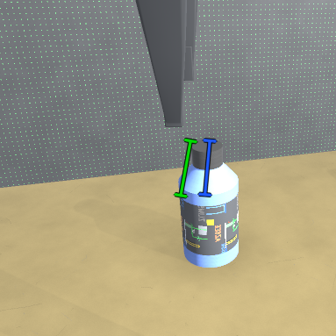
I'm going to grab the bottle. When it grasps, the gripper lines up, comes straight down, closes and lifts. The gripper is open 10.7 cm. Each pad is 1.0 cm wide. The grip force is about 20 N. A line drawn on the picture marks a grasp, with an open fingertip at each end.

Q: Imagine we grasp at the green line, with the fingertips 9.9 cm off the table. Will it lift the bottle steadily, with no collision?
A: No
